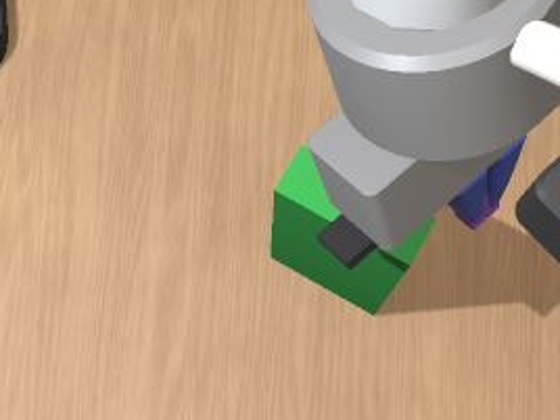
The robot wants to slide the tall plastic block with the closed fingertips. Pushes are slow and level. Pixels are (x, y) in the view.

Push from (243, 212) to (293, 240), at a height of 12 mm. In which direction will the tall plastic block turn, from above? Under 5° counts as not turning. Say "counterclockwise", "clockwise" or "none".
none
